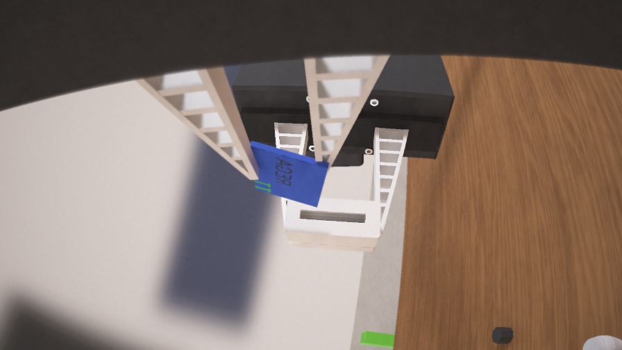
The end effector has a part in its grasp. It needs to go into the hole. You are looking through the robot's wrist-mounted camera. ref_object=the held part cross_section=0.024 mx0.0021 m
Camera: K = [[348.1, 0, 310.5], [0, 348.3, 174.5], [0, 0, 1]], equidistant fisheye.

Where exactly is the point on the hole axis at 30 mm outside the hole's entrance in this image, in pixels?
(332, 183)
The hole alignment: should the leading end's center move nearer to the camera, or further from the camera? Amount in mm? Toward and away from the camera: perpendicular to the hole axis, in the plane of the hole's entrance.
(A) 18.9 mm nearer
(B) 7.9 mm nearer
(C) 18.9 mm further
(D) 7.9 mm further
B
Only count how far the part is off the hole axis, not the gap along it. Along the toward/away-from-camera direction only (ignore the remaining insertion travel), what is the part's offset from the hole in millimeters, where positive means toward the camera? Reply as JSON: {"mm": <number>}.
{"mm": -7.9}
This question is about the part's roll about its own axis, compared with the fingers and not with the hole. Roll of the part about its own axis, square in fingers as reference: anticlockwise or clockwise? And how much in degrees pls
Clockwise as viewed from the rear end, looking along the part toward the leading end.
Clockwise, 18°
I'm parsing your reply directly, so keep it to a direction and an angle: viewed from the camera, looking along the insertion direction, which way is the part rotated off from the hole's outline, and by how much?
clockwise 10°
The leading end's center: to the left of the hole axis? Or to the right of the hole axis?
Left
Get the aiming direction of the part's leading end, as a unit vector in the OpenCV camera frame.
[-0.08, 0.44, 0.90]
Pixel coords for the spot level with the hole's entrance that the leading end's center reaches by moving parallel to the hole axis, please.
(289, 205)
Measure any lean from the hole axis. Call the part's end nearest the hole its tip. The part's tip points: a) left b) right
a
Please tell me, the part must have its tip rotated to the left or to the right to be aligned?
To the right.
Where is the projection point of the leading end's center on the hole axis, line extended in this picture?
(332, 208)
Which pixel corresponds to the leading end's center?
(286, 196)
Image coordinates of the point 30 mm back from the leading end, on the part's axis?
(288, 157)
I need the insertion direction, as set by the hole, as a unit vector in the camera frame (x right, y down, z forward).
[0.06, 0.45, 0.89]
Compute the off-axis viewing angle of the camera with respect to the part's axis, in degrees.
22°
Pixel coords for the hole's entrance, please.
(332, 216)
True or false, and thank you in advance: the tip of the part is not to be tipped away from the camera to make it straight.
True
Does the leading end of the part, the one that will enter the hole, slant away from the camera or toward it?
away
